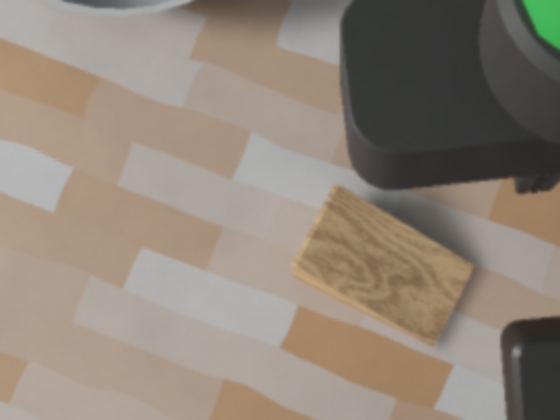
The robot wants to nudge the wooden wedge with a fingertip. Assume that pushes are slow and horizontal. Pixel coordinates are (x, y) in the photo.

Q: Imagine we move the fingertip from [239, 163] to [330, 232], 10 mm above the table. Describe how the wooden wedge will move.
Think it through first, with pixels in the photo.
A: In the photo, it goes mostly right.
The center of mass is at [365, 258].
The push's line passes through the center of mass.
Pushing right, through the center of mass, slides it with almost no turn.
Answer: It slides along with almost no turn.
